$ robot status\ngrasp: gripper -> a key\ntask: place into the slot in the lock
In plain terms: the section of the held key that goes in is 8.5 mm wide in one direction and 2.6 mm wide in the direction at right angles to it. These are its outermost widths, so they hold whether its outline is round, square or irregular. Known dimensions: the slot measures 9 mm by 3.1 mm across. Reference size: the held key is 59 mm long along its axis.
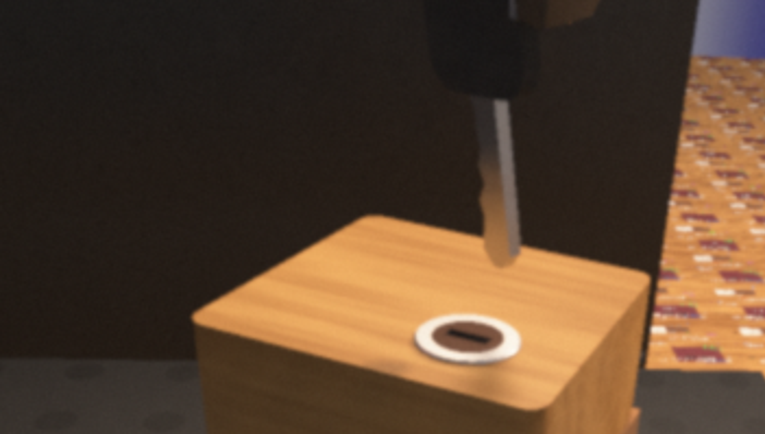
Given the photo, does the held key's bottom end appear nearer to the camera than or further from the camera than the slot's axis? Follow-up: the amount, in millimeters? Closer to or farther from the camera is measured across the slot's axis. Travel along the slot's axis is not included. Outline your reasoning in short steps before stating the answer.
Tip at (503, 265), slot at (468, 336)
Gap along the axis ≈ 14.2 mm
Pushed straight in, it lands at (499, 333)
Its miss has a component of 4.9 px further from the camera
Scale that way ≈ 2.24 px/mm
Offset = 4.9 / 2.24 = 2.2 mm
So: 2.2 mm further
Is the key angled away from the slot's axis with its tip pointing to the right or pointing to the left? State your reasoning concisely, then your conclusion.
Tip at (503, 265)
30 mm back along its center line: (486, 103)
If it were straight, that would be at (512, 103)
The difference has a component of 25.7 px to the left
At about 5.76 px/mm, that's 25.7 / 5.76 = 4.5 mm
Its top leans asin(4.5 / 30) = 9° that way, so its tip points to the right
So: Right
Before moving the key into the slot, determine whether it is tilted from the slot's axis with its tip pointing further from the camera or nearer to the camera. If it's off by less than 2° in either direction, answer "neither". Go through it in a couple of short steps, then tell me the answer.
If it were straight, the key would be seen about 68° from end-on
It's seen about 69° from end-on
Its top leans 69 - 68 = 1° further from the camera, so its tip points nearer to the camera
So: neither
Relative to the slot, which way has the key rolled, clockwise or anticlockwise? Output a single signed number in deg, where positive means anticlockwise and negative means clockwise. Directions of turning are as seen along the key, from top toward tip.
-29
